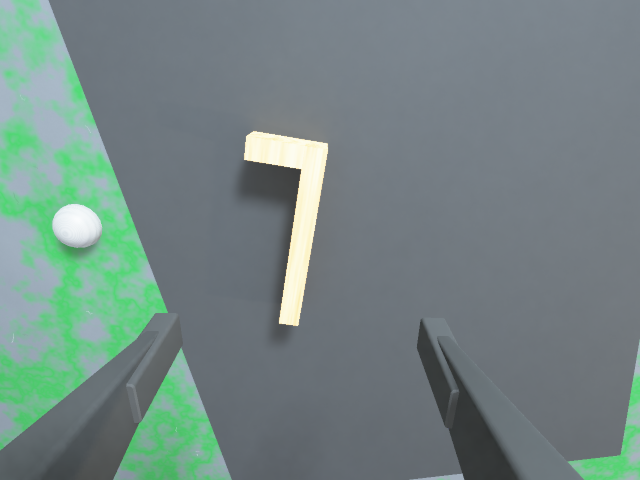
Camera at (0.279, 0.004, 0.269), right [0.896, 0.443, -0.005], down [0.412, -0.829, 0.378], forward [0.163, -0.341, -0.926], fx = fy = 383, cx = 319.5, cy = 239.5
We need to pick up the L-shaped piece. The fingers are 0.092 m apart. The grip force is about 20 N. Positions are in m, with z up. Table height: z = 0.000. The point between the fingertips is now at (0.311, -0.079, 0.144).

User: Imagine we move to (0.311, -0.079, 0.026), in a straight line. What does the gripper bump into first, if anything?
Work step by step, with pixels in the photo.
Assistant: Path of the gripper's tip: (299, 331) to (309, 226)
Height above the table: 0.144 m to 0.026 m
Nothing is in the way.
Answer: Nothing

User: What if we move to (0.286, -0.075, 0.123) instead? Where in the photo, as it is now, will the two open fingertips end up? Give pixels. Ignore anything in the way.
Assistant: (145, 269) and (362, 273)

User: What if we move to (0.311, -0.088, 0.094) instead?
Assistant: (209, 284) and (386, 287)

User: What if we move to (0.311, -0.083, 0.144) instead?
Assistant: (178, 336) and (412, 341)

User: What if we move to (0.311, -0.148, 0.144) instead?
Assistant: (132, 443) and (337, 447)
